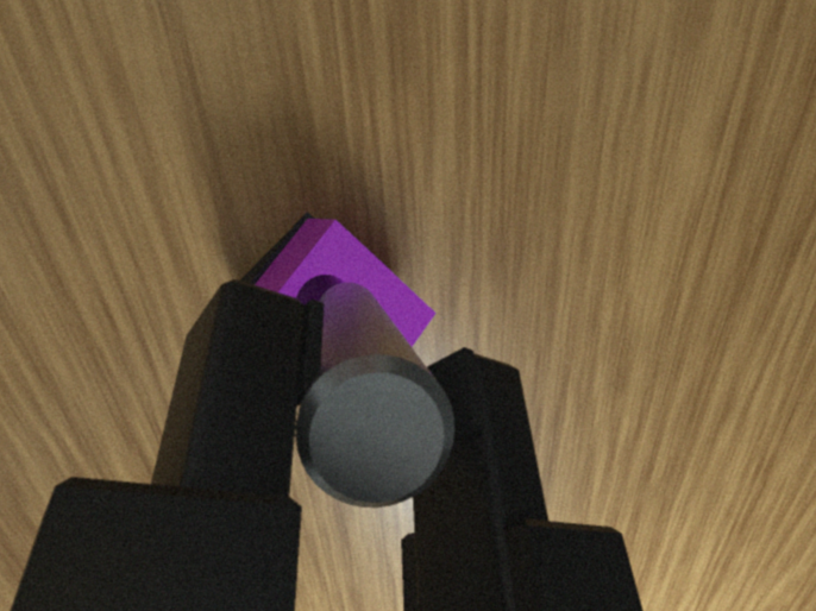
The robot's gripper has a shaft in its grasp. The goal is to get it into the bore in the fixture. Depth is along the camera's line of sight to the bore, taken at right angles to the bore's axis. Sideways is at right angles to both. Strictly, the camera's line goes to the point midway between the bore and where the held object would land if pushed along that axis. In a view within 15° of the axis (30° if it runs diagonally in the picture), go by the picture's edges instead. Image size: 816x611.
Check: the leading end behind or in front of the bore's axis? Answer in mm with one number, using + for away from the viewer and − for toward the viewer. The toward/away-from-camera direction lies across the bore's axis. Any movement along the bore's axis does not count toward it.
-3.0
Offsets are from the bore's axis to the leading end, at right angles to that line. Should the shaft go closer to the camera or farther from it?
Farther
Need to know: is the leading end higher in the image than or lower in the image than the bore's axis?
higher
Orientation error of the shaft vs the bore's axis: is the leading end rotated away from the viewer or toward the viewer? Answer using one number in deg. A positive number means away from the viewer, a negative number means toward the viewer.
20
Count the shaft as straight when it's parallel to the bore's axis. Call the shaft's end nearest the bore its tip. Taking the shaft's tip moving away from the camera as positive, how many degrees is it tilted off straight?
20°
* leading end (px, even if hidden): (347, 311)
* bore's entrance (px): (324, 304)
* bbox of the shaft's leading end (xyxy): [323, 287, 372, 336]
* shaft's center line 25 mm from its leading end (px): (351, 325)
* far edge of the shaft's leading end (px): (369, 323)
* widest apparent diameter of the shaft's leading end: 50 px
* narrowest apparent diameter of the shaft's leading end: 49 px
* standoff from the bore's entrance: 28.1 mm
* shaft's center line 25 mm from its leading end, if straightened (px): (381, 328)
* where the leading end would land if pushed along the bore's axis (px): (320, 298)
